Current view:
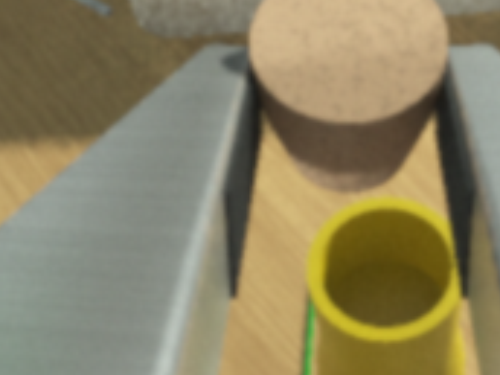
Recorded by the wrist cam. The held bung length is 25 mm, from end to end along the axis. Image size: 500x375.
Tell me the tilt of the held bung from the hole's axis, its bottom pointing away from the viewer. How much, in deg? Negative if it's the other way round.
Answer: 0
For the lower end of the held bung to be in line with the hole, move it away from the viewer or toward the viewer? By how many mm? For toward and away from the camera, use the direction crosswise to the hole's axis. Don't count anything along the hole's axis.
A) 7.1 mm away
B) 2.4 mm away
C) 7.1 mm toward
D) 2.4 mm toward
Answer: D
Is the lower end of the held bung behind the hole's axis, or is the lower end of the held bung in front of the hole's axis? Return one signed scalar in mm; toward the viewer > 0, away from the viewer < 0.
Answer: -2.4
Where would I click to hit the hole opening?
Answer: (386, 266)
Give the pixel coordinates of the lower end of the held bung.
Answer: (348, 138)
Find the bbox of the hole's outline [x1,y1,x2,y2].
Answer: [319, 207, 452, 328]
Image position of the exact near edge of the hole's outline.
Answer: (391, 328)
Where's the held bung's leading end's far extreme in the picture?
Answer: (345, 87)
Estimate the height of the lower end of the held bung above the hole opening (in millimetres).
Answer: 42.9
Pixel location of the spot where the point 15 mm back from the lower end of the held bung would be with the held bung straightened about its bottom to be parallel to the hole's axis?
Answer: (343, 81)
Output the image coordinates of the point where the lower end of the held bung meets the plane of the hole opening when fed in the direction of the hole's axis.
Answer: (360, 256)
